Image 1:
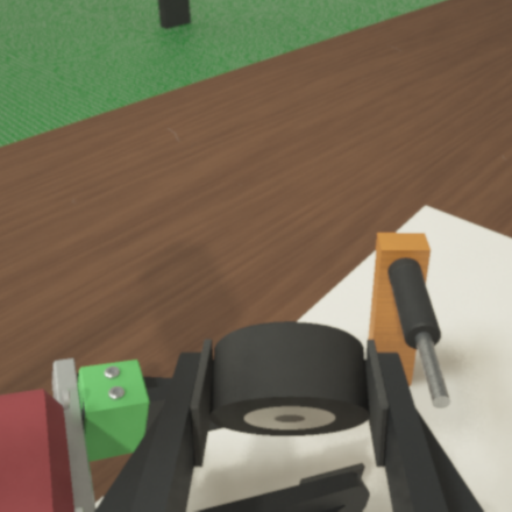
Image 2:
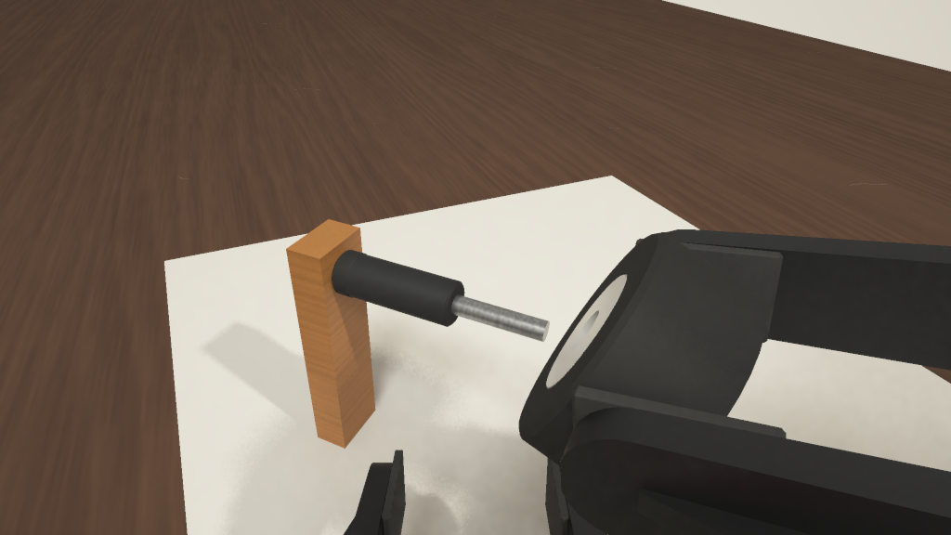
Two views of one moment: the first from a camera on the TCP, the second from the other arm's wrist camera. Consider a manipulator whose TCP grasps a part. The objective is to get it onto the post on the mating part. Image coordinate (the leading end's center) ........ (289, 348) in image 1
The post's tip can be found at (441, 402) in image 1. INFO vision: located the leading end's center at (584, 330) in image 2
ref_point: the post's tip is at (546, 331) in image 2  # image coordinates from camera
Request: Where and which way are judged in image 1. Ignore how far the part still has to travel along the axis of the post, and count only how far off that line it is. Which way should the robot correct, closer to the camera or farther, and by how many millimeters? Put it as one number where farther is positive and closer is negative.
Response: +44.3 mm

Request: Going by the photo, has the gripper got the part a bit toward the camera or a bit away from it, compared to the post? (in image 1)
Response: A bit toward the camera, 44.3 mm.

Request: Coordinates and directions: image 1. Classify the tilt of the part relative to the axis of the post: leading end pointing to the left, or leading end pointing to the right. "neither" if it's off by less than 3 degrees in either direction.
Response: Right

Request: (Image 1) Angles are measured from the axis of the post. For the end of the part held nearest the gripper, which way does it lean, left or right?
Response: left

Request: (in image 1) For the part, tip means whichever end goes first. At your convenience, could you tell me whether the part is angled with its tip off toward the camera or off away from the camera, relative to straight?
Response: Toward

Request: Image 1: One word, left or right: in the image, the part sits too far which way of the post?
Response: left
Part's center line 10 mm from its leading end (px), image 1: (289, 395)
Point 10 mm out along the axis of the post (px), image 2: (587, 343)
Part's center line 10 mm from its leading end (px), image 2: (647, 373)
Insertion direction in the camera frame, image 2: [-0.91, -0.25, 0.32]
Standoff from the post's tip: 15.1 mm
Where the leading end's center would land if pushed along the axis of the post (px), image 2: (482, 300)
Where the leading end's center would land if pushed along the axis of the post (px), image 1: (288, 301)

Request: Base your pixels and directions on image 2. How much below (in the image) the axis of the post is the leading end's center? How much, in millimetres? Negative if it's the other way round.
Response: -2.1

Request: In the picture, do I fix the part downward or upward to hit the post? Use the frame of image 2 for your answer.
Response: Fix it downward in the picture.
